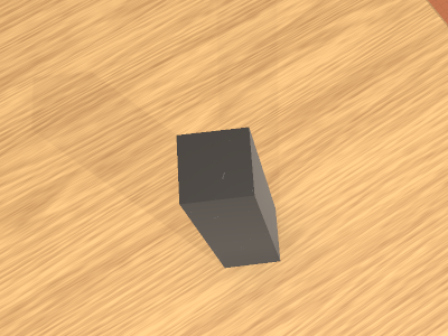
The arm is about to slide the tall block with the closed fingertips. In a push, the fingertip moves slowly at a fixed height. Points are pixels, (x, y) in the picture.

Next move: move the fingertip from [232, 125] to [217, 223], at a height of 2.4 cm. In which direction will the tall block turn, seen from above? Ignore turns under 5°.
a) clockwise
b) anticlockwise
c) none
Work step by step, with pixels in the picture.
In the picture, it goes mostly down.
The center of mass is at [235, 206]. Projected to the push's height, it's at [245, 226].
The push's line passes left of the center of mass.
Pushing down, left of the center of mass, turns it counterclockwise.
Answer: b
